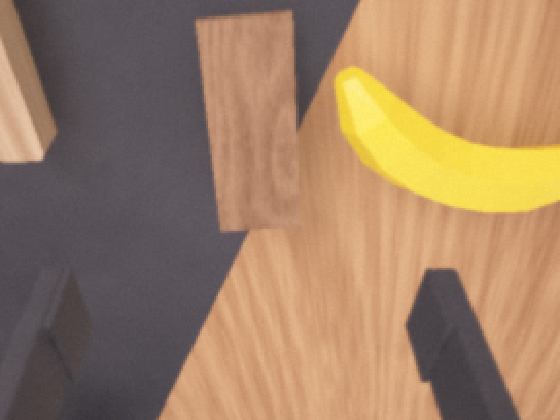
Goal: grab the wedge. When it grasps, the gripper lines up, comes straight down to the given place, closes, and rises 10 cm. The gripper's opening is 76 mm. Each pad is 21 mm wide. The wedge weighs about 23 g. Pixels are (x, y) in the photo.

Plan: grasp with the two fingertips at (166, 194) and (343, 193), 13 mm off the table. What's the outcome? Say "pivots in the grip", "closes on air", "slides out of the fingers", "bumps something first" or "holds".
holds
